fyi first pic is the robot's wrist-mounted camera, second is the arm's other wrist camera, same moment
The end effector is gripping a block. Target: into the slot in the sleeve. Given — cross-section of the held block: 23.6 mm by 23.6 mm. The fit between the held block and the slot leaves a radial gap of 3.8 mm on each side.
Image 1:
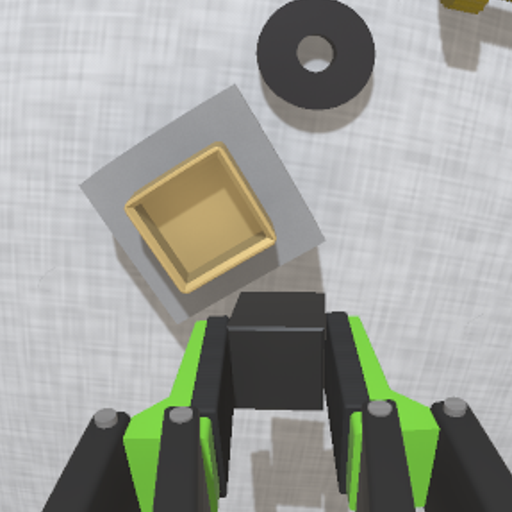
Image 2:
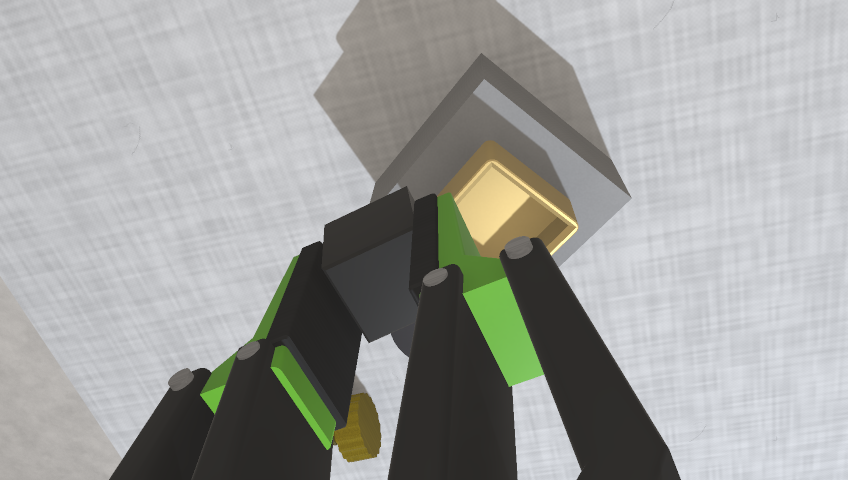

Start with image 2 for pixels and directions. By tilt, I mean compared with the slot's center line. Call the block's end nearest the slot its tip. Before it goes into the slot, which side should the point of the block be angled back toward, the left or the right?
It should be angled back toward the right.
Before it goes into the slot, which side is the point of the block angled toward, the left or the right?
It's angled toward the left.
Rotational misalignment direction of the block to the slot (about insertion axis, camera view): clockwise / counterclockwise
clockwise
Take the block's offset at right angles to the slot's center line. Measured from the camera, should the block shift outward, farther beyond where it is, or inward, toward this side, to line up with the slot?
Outward
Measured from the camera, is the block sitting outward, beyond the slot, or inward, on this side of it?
Inward
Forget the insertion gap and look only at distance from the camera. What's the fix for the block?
Move it away from the camera.
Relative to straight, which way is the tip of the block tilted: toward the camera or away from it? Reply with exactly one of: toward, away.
away
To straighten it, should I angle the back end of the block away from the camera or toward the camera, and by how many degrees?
Away from the camera, 3 degrees
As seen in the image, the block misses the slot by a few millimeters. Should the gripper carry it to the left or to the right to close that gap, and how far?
To the right, 31.9 mm
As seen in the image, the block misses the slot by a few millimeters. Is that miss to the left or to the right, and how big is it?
To the left, 31.9 mm
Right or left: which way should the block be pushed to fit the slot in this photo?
It should be pushed to the right.
